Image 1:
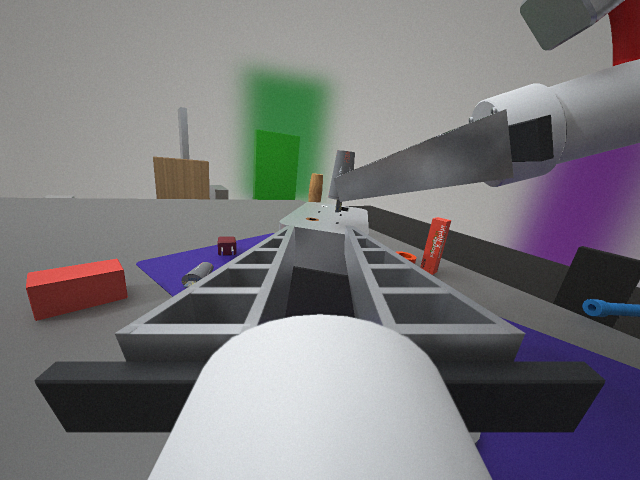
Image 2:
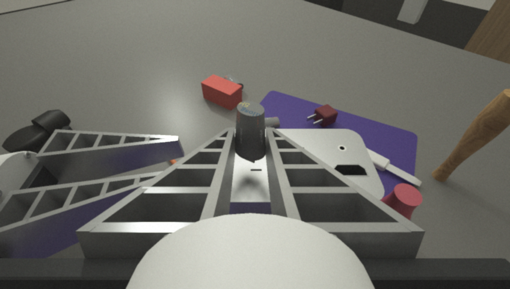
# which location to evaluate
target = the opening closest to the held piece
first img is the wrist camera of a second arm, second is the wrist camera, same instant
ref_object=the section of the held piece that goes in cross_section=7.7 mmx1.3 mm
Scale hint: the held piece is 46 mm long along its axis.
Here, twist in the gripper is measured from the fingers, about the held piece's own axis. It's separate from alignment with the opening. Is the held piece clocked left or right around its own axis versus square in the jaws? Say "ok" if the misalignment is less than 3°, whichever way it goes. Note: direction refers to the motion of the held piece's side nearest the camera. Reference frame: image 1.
Left
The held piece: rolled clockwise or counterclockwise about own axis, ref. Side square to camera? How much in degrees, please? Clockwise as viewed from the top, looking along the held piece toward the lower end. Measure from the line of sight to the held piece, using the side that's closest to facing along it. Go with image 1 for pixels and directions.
Hard to tell from this view: probably between 66° clockwise and 17° clockwise. I'd look again from closer, or from another side.
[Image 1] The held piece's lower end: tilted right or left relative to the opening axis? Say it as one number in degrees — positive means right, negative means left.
0
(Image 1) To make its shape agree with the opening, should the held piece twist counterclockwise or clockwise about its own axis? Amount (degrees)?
27° counterclockwise
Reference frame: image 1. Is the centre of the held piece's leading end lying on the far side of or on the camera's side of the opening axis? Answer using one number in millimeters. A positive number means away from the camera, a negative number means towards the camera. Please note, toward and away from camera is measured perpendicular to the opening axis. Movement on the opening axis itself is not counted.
-4
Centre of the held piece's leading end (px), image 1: [337, 212]
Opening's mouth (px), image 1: [337, 223]
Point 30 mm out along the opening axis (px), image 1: [342, 186]
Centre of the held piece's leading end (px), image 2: [249, 160]
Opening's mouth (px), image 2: [256, 169]
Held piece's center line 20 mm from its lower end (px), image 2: [250, 140]
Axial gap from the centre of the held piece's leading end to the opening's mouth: 10 mm
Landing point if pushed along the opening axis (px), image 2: [249, 169]
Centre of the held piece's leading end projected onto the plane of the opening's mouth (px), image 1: [336, 224]
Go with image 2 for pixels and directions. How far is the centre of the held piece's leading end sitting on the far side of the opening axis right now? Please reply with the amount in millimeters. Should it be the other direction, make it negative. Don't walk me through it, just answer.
0
